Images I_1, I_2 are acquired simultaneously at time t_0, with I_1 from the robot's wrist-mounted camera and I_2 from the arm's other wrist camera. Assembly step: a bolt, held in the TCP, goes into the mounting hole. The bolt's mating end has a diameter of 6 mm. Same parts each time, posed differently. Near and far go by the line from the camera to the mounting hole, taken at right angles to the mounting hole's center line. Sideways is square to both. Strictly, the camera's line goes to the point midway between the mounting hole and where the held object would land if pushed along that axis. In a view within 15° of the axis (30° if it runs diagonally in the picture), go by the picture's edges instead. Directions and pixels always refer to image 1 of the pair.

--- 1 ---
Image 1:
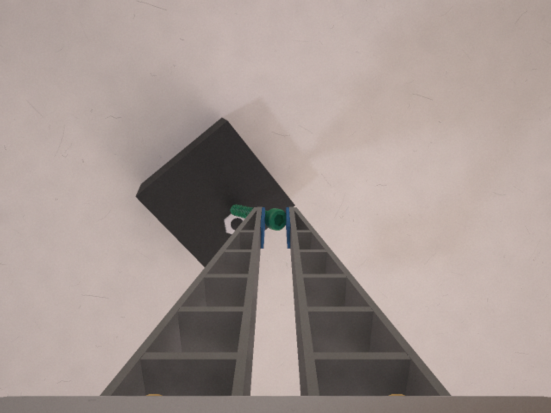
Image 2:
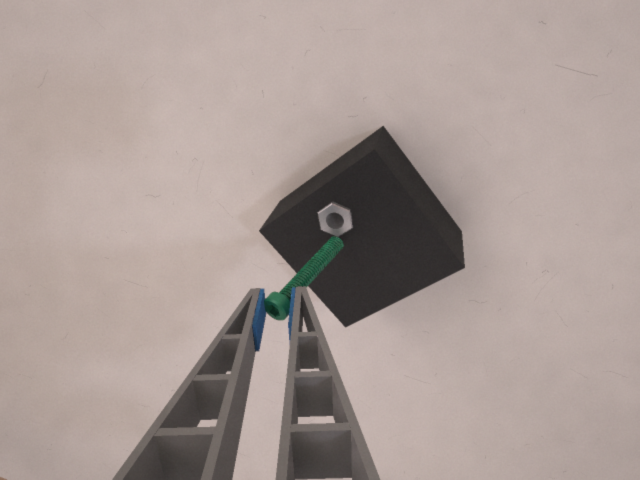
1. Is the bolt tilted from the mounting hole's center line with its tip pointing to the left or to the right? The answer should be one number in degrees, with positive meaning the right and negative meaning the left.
-21
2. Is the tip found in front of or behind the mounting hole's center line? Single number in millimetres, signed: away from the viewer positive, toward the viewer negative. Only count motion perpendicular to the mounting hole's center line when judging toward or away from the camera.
-8.0
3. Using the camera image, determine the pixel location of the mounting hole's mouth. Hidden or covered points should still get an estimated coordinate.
(237, 224)
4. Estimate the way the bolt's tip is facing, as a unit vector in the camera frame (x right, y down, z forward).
[-0.54, -0.10, 0.84]

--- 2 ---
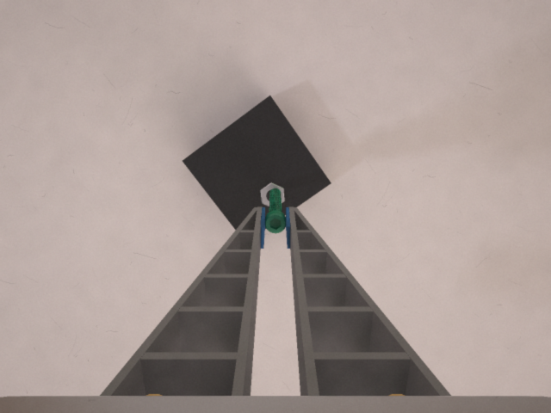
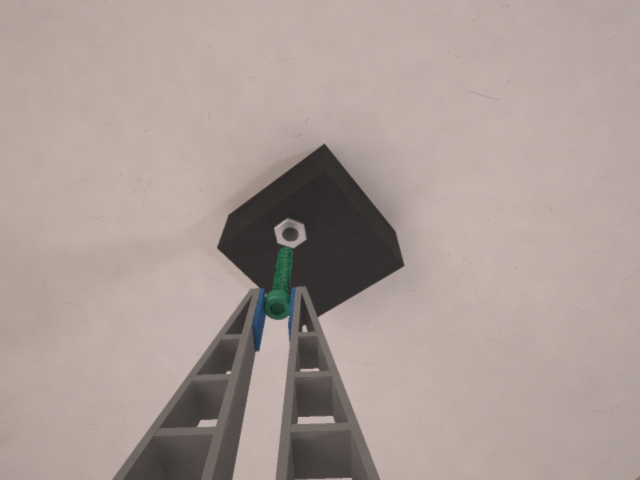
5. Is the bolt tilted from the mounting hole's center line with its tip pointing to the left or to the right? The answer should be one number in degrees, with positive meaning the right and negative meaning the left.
1
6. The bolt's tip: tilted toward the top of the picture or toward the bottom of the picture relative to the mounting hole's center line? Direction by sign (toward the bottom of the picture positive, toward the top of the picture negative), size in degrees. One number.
-7
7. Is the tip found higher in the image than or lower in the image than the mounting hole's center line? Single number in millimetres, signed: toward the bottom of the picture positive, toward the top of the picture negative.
-3.3
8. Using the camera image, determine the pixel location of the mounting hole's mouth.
(272, 195)
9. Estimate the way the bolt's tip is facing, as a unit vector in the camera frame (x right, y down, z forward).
[0.00, -0.35, 0.94]

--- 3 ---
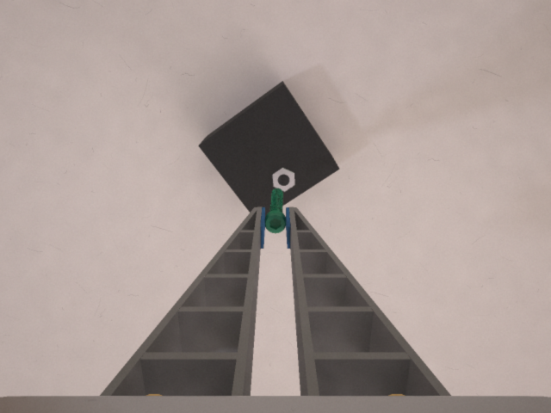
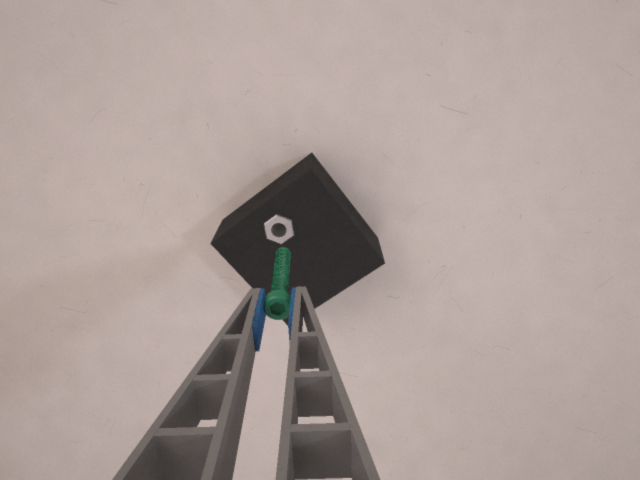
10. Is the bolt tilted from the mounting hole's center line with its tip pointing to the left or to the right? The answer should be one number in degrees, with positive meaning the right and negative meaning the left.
2
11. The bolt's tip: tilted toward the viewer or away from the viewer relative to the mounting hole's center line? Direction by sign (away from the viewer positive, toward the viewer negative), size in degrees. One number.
0
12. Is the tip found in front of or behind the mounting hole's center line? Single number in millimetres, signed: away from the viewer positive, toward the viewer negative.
-0.3
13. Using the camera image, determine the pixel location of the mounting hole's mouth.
(283, 180)
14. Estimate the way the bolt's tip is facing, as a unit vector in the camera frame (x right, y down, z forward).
[0.03, -0.35, 0.94]

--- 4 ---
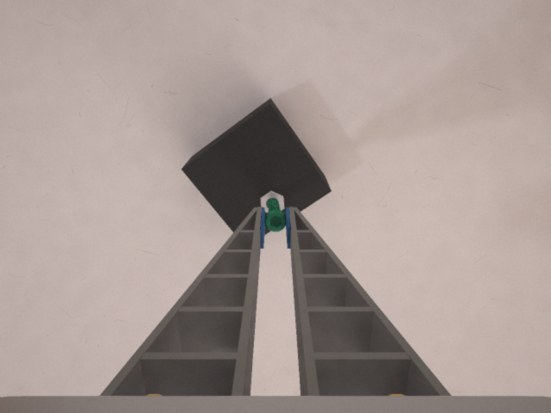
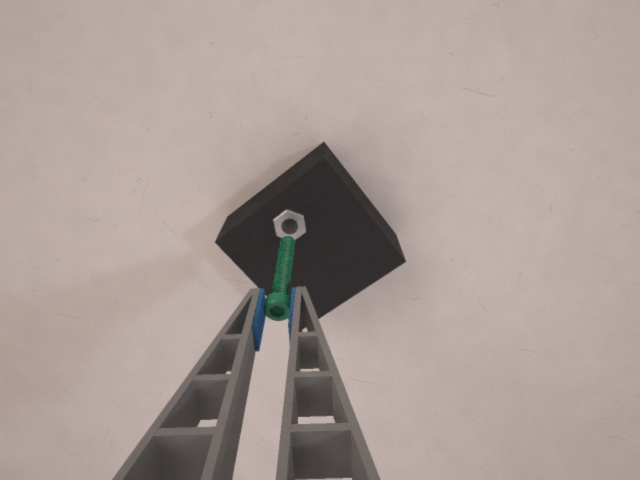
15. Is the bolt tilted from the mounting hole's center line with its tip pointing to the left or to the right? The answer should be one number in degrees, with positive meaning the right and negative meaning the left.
-2
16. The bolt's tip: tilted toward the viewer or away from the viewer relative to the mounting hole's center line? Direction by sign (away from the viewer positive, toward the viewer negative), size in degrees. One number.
9
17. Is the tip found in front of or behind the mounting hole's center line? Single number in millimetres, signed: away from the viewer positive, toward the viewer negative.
-3.2
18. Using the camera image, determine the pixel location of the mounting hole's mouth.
(272, 203)
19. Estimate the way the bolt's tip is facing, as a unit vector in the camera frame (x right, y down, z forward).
[-0.03, -0.20, 0.98]

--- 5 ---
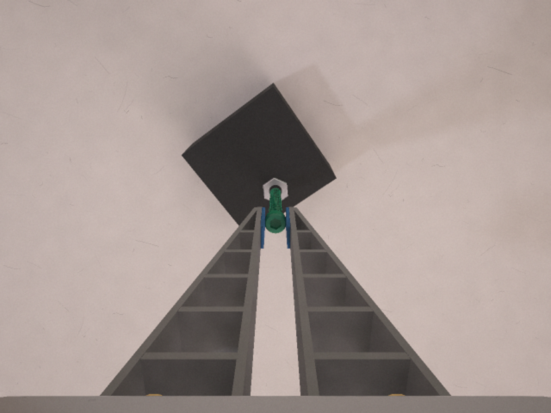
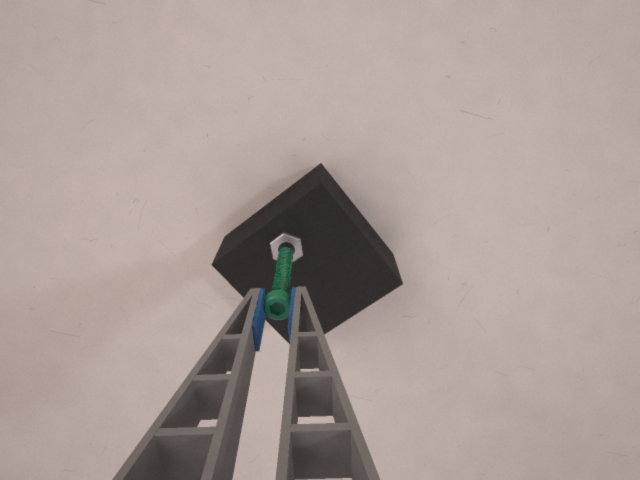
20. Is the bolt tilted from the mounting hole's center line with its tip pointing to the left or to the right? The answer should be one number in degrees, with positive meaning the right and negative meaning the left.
0
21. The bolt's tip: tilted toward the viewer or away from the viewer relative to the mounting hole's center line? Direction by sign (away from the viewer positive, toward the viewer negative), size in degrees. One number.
0
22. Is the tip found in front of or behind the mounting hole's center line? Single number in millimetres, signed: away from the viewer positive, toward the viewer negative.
0.0
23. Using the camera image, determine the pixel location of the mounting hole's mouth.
(275, 191)
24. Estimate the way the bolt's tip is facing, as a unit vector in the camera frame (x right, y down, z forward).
[0.00, -0.35, 0.94]

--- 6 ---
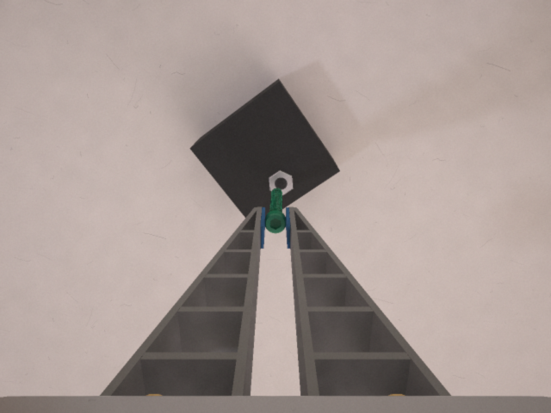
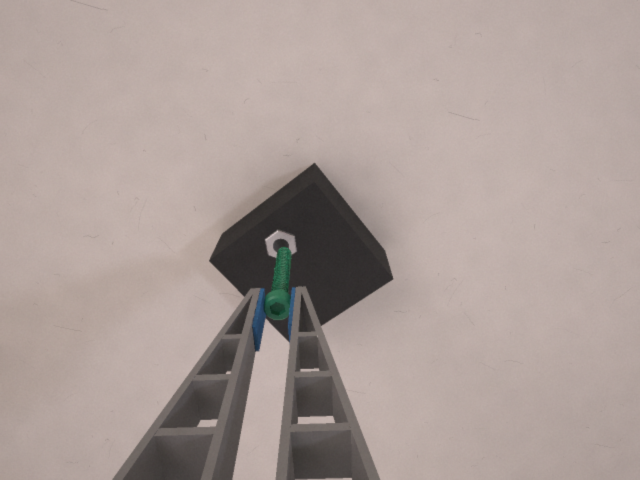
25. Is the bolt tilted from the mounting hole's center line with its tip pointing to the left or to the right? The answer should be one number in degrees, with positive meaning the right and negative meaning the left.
1
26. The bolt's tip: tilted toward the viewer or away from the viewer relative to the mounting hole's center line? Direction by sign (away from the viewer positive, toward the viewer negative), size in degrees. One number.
0
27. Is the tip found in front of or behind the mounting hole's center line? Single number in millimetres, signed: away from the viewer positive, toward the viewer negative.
1.7
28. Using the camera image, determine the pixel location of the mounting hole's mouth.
(280, 183)
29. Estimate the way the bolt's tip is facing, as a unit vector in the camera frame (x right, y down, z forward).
[0.02, -0.35, 0.94]
